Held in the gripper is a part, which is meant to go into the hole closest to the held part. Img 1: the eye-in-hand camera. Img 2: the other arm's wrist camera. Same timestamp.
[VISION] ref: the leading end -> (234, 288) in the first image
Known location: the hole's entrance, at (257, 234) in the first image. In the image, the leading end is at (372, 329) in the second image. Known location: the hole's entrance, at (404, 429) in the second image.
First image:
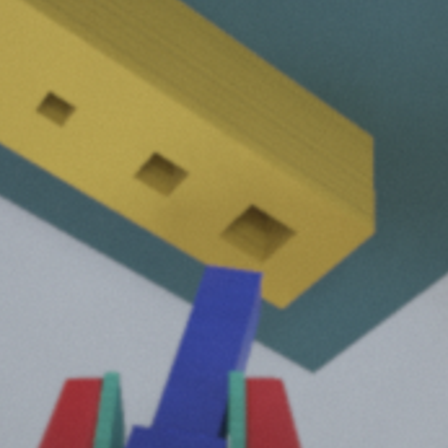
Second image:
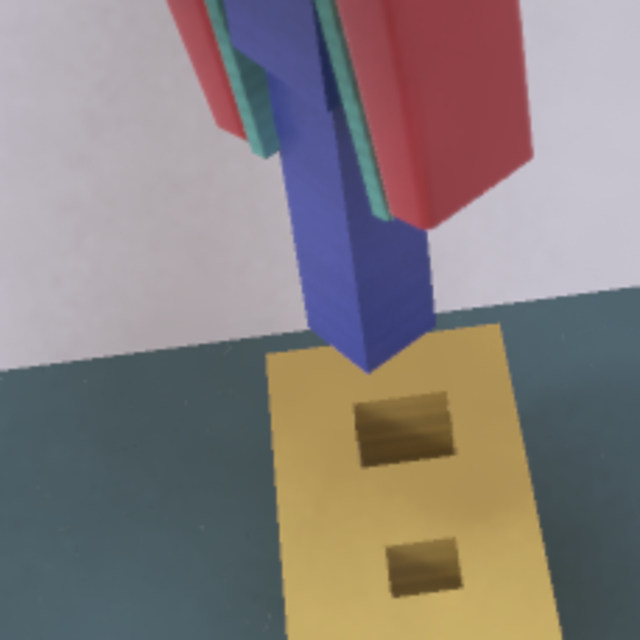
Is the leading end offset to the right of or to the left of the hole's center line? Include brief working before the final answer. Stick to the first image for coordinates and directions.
Leading end at (234, 288), hole at (257, 234)
Gap along the axis ≈ 20.4 mm
Pushed straight in, it lands at (244, 216)
Its miss has a component of 15.1 px to the left
Scale that way ≈ 4.9 px/mm
Offset = 15.1 / 4.9 = 3.1 mm
Answer: Left

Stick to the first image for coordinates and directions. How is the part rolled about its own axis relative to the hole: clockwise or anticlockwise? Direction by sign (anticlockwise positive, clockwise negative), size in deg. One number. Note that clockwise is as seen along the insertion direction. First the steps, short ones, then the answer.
Across its leading end, its midline runs from (209, 284) to (259, 291)
Matched to the hole, that would run from (214, 273) to (254, 302)
So it's rolled about 36° anticlockwise
Answer: 36

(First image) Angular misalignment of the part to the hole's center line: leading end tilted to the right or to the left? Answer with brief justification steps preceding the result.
Leading end at (234, 288)
30 mm back along its center line: (198, 407)
If it were straight, that would be at (217, 417)
The difference has a component of 20.1 px to the left
At about 6.12 px/mm, that's 20.1 / 6.12 = 3.3 mm
Its back end leans asin(3.3 / 30) = 6° that way, so its leading end points to the right
Answer: Right

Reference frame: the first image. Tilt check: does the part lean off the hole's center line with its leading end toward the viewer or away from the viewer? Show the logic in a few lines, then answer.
If it were straight, the part would be seen about 46° from end-on
It's seen about 43° from end-on
Its back end leans 46 - 43 = 3° toward the viewer, so its leading end points away from the viewer
Answer: Away

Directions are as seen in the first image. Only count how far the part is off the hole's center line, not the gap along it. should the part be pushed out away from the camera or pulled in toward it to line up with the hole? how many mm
pushed out away from the camera, 4.3 mm

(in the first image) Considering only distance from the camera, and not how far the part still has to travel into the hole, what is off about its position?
It is too close to the camera
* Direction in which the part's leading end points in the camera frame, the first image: [0.18, -0.62, 0.76]
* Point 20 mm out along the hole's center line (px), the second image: (387, 302)
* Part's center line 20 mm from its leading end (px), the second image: (355, 201)
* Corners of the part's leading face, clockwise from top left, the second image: (313, 329), (376, 286), (431, 328), (369, 373)
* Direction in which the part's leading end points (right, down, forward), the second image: [0.03, 0.62, 0.78]
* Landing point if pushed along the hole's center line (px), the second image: (391, 458)

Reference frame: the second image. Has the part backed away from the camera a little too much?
No

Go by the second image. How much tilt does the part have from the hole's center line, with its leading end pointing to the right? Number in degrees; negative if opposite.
0
